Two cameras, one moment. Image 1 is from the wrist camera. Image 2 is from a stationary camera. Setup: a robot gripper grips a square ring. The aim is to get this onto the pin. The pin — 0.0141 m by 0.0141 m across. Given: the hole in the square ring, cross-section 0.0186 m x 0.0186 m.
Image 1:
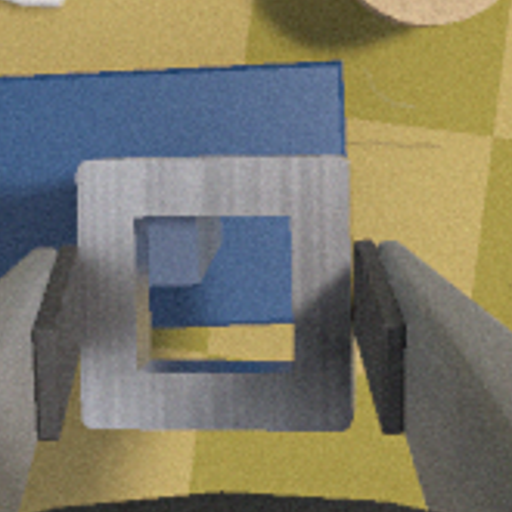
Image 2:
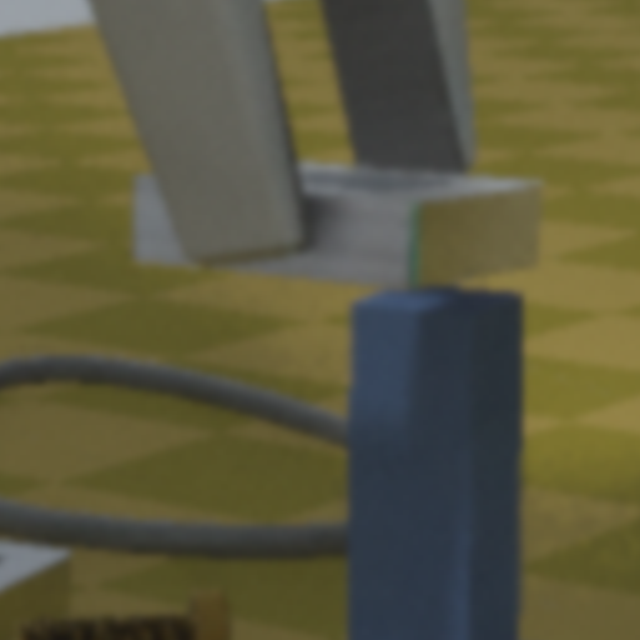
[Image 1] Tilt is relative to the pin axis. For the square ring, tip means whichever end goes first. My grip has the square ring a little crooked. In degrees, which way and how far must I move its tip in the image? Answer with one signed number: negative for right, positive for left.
4.8°

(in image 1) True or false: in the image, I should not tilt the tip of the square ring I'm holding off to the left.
False

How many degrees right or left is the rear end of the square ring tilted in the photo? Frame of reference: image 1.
4.8° left.

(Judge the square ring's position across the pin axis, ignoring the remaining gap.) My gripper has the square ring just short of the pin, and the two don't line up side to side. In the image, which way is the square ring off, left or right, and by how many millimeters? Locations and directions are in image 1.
Right, 10.6 mm

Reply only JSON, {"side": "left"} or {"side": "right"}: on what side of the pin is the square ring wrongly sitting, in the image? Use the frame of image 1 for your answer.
{"side": "right"}

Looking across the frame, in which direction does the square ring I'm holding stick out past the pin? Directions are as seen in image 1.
To the right.

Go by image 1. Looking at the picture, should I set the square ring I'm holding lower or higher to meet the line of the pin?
higher
